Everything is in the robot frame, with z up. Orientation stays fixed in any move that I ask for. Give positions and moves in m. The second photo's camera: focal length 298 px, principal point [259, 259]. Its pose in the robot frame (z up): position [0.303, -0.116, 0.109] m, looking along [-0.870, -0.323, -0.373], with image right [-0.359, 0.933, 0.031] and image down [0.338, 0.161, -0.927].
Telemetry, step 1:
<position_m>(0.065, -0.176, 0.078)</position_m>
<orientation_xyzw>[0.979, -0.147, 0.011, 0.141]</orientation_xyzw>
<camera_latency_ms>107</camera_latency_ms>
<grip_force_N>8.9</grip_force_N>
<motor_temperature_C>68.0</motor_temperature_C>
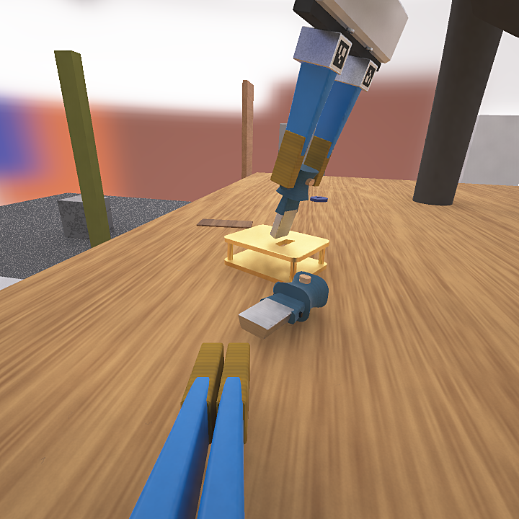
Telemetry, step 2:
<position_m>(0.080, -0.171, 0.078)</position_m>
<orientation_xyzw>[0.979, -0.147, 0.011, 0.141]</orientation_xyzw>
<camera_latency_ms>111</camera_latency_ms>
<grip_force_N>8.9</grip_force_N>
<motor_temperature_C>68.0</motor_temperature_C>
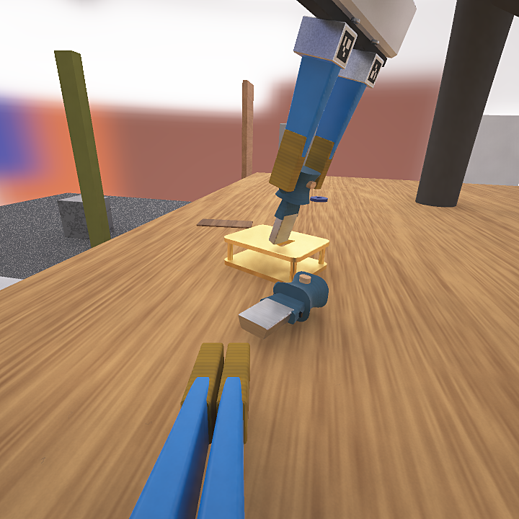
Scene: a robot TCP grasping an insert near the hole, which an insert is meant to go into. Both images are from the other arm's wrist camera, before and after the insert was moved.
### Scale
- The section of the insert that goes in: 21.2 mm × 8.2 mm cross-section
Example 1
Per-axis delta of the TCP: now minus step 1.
(0.015, 0.005, 0.000)

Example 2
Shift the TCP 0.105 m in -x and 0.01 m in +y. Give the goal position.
(-0.025, -0.161, 0.078)

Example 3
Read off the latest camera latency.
111 ms
